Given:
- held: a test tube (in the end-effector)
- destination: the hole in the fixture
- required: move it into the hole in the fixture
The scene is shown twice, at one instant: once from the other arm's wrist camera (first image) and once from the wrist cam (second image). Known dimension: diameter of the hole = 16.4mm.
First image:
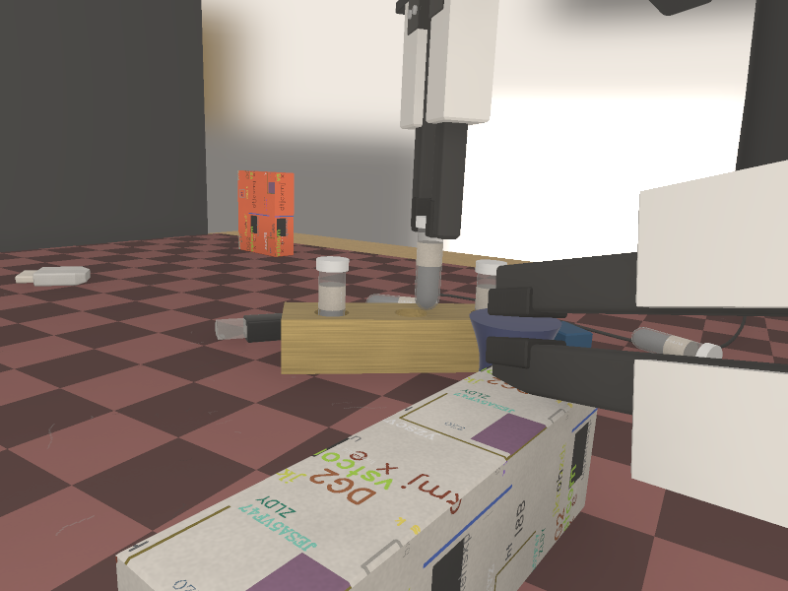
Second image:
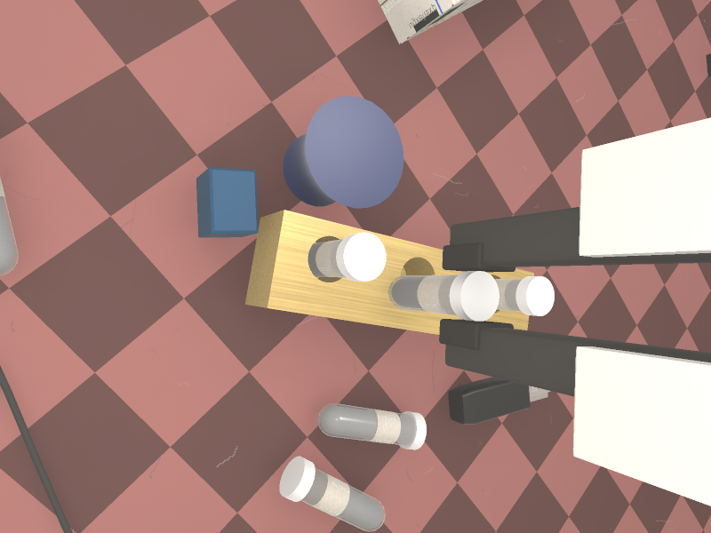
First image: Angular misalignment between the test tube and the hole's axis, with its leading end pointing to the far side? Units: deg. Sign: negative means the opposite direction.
0
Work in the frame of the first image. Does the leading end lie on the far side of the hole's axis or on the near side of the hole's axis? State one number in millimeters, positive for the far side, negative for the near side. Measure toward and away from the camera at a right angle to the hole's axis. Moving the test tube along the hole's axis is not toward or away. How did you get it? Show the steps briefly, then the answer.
The first image: leading end at (426, 309), hole at (411, 312)
The second image: leading end at (396, 292), hole at (418, 278)
Let g be the gap along the axis, d the offset away from the first image's camera, and s the offset to the right in the first image
s ≈ 7.4 mm
In the first image it looks 2.2 mm out along the axis: 0.97 g + 0.24 d = 2.2
In the second image it looks 5.2 mm across the axis (down is positive): 0.93 d - 0.36 s = 5.2
Solving: g = 0.2 mm, d = 8.5 mm
Answer: 8.5
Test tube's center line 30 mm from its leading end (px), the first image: (429, 249)
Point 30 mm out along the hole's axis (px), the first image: (414, 251)
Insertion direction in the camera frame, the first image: [-0.04, 0.98, 0.22]
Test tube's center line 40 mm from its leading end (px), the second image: (467, 295)
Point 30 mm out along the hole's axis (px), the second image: (470, 278)
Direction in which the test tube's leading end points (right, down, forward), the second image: [-0.47, 0.02, 0.88]
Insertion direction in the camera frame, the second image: [-0.47, 0.02, 0.88]
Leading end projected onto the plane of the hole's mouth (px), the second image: (396, 292)
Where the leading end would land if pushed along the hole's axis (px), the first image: (426, 309)
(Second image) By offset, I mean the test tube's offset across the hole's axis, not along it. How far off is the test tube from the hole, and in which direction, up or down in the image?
5.5 mm down
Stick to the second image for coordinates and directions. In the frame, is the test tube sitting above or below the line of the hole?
Below
